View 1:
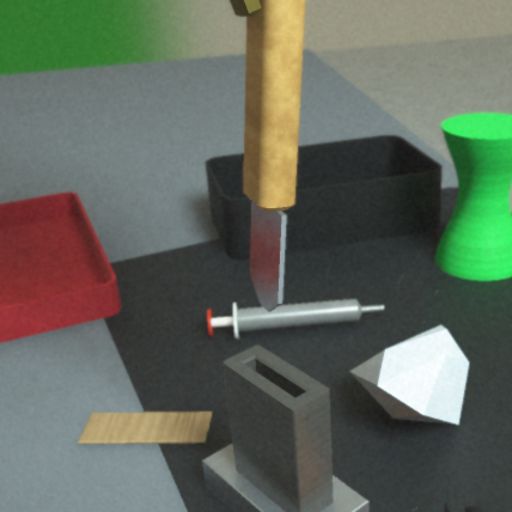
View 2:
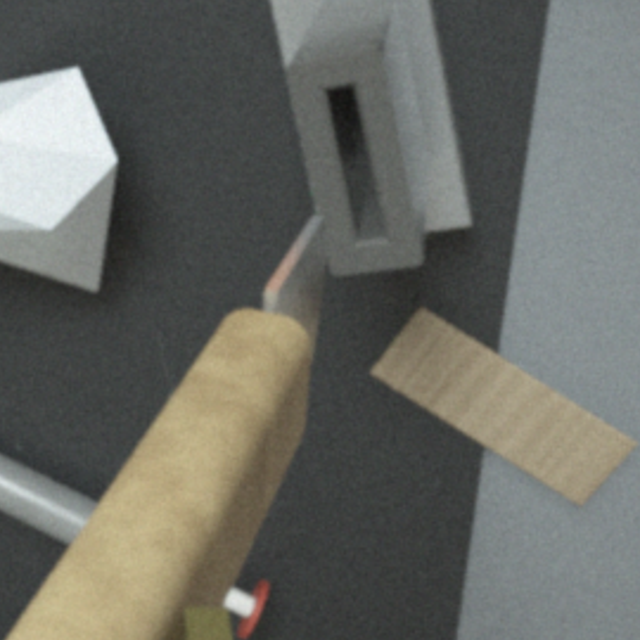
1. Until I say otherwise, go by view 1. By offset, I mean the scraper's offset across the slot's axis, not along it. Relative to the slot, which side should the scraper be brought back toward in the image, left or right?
Right

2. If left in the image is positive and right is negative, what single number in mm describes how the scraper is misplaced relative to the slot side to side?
+1.5 mm

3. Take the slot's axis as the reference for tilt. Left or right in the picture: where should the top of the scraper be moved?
Left

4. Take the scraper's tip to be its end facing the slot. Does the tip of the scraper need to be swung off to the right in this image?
Yes.

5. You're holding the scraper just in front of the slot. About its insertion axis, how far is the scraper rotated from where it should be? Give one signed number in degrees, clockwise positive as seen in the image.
+16°

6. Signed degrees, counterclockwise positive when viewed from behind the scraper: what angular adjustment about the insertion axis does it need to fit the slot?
+16

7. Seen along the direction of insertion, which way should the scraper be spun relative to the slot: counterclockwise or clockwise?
It should be spun counterclockwise.

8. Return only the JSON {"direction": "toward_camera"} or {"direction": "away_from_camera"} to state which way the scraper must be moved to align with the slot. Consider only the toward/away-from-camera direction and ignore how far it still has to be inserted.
{"direction": "toward_camera"}

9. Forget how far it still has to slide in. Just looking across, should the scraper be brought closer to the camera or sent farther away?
closer
